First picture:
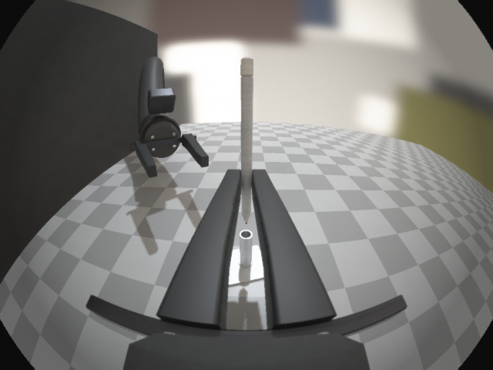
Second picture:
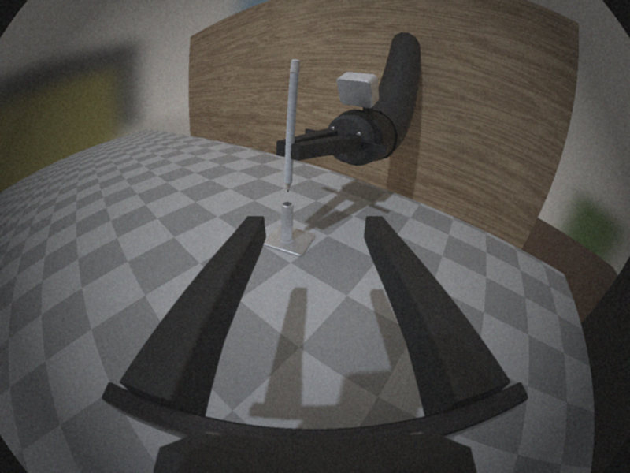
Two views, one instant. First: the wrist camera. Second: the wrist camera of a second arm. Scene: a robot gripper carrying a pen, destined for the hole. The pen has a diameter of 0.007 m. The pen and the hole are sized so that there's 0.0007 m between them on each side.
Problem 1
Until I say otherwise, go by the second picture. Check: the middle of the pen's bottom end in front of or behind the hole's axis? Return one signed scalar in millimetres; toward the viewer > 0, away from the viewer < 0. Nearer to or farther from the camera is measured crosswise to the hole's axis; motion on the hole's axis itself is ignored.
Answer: -0.3
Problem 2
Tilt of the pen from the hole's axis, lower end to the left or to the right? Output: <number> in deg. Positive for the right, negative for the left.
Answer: 0
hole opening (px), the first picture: (245, 234)
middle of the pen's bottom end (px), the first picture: (246, 224)
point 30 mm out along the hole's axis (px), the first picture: (245, 204)
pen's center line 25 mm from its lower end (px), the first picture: (246, 197)
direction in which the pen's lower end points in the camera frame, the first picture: [0.00, 0.87, 0.49]
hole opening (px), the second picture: (287, 203)
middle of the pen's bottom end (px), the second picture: (287, 192)
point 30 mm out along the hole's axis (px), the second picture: (288, 172)
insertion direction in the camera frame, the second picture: [-0.09, 0.82, 0.56]
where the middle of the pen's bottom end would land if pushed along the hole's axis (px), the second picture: (287, 203)
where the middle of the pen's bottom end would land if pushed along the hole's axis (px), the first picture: (246, 234)
